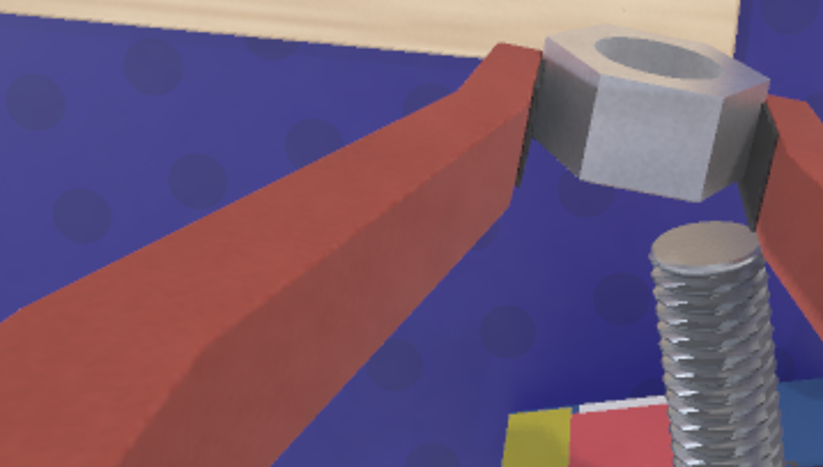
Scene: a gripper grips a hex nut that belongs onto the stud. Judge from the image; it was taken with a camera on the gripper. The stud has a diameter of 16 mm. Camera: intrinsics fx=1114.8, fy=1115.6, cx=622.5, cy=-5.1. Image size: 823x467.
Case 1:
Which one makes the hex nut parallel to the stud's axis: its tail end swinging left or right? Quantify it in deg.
18° left

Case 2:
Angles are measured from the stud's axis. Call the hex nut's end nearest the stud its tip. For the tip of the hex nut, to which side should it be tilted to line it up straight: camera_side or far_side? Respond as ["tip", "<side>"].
["tip", "camera_side"]

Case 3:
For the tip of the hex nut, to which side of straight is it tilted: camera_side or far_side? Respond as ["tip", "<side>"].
["tip", "far_side"]

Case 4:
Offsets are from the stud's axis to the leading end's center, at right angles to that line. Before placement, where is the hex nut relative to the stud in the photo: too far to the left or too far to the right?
It's too far to the left.

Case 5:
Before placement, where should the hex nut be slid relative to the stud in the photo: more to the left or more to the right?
It should be slid more to the right.

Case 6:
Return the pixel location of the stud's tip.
(706, 242)

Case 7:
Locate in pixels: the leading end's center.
(637, 155)

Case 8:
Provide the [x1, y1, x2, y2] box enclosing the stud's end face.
[653, 221, 760, 265]

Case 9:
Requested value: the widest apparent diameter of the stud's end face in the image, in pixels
107

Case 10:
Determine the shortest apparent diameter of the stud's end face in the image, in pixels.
43

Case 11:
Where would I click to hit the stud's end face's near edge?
(710, 264)

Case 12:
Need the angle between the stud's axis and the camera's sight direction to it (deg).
67

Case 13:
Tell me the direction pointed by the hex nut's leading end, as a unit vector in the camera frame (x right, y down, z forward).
[-0.20, 0.96, 0.20]

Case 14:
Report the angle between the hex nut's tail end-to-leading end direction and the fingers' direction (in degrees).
90

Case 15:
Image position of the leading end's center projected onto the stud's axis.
(696, 145)

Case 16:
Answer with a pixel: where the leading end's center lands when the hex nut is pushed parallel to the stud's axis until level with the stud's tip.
(648, 252)
